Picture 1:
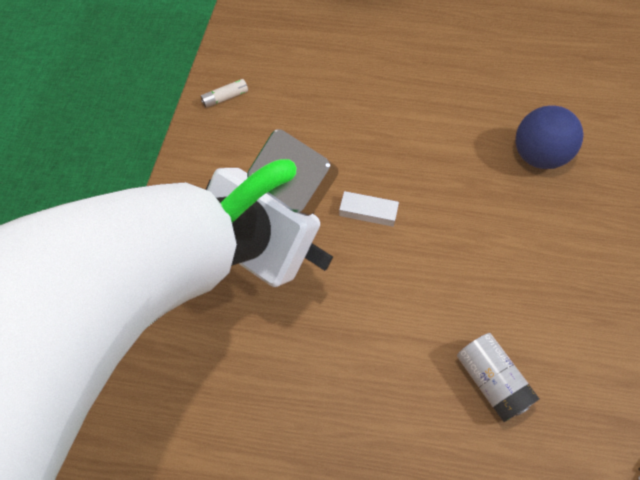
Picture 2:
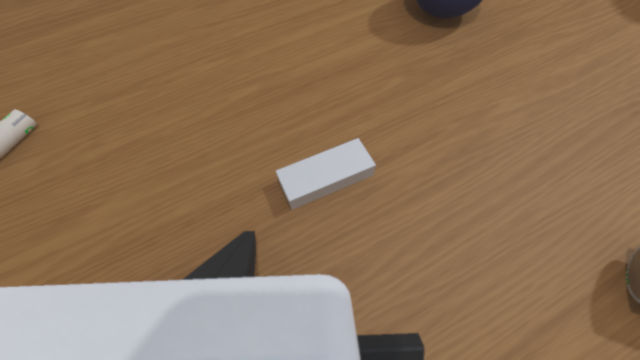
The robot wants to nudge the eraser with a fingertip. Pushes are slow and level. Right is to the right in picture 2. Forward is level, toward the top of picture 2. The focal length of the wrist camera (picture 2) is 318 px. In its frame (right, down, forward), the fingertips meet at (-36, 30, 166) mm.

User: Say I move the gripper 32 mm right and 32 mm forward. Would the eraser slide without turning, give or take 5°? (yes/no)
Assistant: yes

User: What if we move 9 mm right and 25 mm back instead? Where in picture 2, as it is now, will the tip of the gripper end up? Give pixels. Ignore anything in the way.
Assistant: (264, 287)

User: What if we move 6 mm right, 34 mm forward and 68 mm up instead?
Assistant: (235, 94)

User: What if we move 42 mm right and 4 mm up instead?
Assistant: (331, 233)
